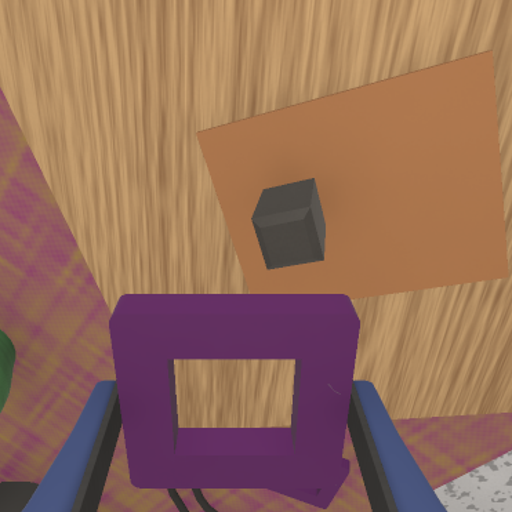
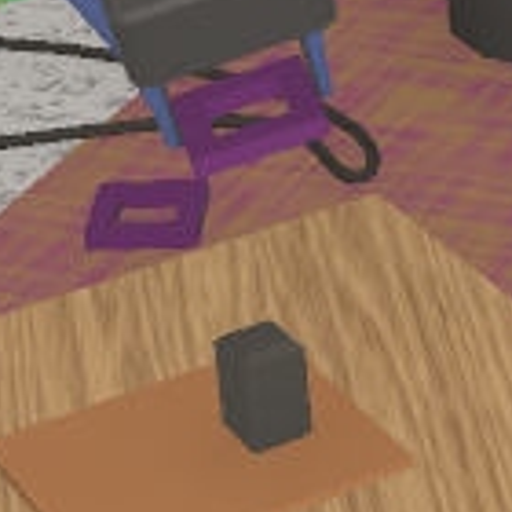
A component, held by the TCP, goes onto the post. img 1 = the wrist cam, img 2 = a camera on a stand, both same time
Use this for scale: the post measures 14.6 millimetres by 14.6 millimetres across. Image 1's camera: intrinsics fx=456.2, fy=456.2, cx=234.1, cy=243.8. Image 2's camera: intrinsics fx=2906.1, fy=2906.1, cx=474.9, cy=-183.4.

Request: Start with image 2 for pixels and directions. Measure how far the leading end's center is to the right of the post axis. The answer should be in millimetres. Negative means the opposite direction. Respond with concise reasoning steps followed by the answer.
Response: Leading end at [252, 125], post at [258, 336]
Gap along the axis ≈ 52.4 mm
Pushed straight on, it lands at [273, 345]
Its miss has a component of 13.7 px to the right
Scale that way ≈ 4.68 px/mm
Offset = 13.7 / 4.68 = 2.9 mm
So: 2.9
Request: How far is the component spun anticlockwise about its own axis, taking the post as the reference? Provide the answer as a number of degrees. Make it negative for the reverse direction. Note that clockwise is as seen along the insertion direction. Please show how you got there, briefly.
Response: Across its leading end, its midline runs from [186, 147] to [318, 102]
Matched to the post, that would run from [192, 156] to [311, 94]
So it's rolled about 17° clockwise
So: -17
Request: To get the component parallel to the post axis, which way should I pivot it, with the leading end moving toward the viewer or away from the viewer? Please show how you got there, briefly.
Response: If it were straight, the component would be seen about 64° from end-on
It's seen about 61° from end-on
Its back end leans 64 - 61 = 3° toward the viewer, so its leading end points away from the viewer
So: toward
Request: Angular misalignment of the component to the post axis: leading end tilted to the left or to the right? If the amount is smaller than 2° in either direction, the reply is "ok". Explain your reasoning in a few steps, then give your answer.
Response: Leading end at [252, 125]
10 mm back along its center line: [239, 84]
If it were straight, that would be at [248, 81]
The difference has a component of 9.2 px to the left
At about 4.87 px/mm, that's 9.2 / 4.87 = 1.9 mm
Its back end leans asin(1.9 / 10) = 11° that way, so its leading end points to the right
So: right
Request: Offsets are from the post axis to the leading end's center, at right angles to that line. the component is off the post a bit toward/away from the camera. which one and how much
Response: toward, 4.5 mm
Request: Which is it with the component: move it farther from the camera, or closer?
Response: Move it farther from the camera, 4.5 mm.
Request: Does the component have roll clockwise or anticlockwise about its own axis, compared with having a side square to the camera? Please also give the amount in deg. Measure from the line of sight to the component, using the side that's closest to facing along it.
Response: 1° anticlockwise
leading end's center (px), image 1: [234, 384]
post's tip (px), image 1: [287, 243]
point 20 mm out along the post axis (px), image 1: [277, 287]
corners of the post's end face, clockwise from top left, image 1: [260, 227], [303, 219], [313, 258], [271, 265]
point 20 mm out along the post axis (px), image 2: [250, 254]
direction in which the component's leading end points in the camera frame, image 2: [0.24, 0.88, 0.42]
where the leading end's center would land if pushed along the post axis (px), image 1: [278, 224]
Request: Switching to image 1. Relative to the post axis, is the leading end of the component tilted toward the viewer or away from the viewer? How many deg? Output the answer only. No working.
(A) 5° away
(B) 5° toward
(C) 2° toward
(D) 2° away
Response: A
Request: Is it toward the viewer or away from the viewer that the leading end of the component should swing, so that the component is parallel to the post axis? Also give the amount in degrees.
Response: 5° toward
